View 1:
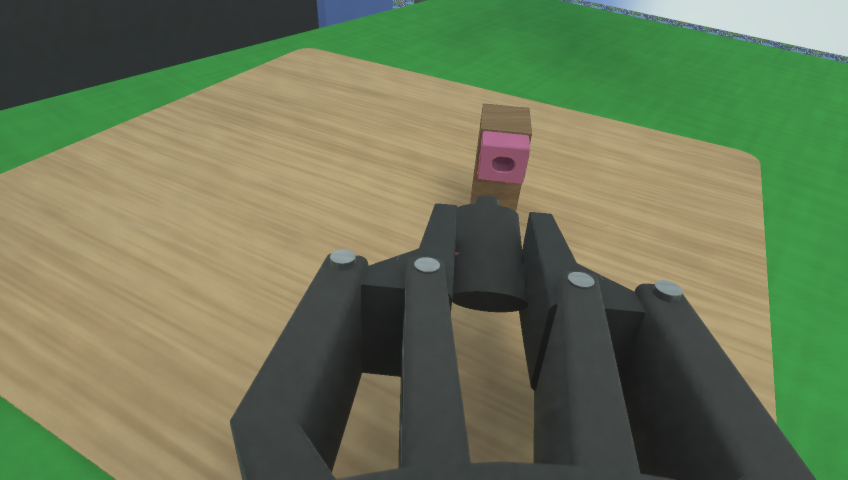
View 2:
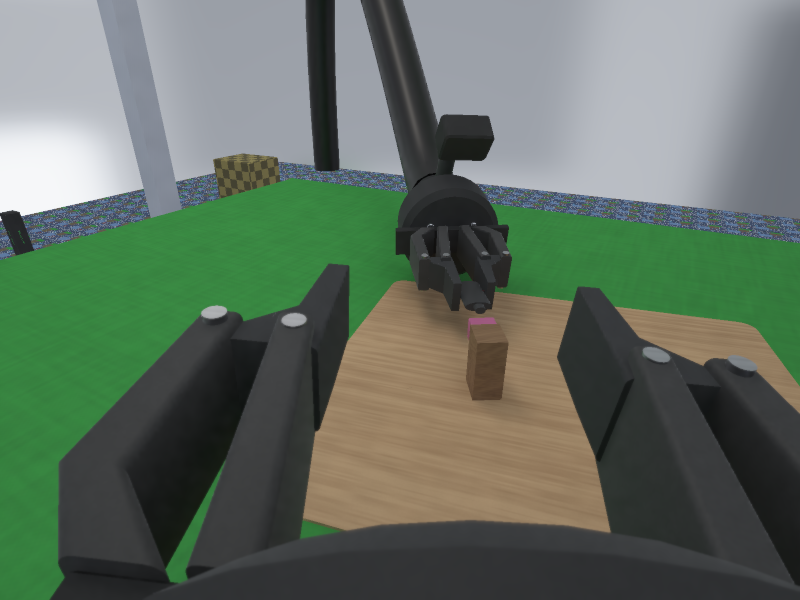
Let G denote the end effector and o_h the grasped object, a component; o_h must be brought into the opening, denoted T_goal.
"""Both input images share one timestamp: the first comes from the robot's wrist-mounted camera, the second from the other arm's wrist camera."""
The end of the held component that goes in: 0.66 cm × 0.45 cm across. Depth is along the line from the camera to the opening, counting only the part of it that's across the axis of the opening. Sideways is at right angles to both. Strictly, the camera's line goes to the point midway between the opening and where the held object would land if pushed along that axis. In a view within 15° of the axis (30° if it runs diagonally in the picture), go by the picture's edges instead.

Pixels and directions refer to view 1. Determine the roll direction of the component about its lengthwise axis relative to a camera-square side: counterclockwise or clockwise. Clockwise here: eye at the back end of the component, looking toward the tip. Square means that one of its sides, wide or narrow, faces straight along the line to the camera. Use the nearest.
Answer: Clockwise

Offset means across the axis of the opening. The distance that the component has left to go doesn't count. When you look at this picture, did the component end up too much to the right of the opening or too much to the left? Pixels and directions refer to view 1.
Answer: left

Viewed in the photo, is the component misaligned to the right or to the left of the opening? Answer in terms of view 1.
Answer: Left

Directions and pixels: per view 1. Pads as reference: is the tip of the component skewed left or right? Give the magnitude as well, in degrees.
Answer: 0 degrees
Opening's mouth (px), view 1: (503, 165)
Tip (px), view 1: (486, 201)
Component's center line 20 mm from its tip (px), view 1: (487, 247)
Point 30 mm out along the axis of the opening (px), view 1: (503, 222)
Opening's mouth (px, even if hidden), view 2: (480, 327)
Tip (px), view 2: (480, 310)
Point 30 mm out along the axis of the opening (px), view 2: (470, 303)
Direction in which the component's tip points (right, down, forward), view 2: [0.08, 0.45, -0.89]
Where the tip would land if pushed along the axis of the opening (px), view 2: (488, 327)
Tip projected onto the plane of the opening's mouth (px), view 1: (488, 164)
